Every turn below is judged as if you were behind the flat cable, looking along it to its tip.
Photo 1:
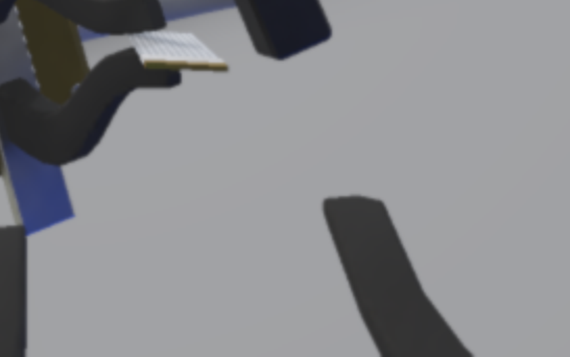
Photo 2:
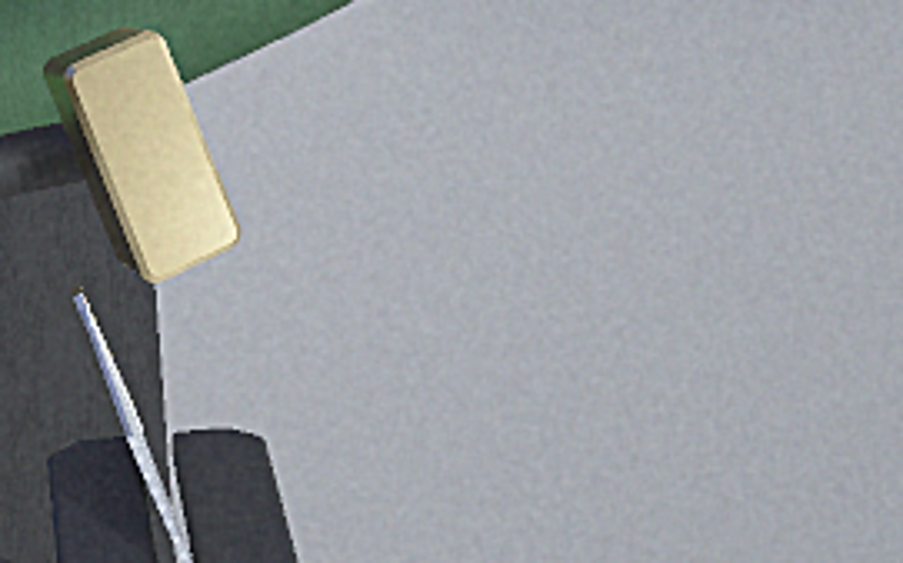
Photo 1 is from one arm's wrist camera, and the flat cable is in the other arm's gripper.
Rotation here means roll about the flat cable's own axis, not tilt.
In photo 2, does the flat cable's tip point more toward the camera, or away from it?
away
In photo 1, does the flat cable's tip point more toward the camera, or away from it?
toward
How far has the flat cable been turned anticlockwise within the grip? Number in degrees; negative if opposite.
19
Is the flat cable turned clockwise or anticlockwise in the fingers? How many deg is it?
anticlockwise, 19 degrees
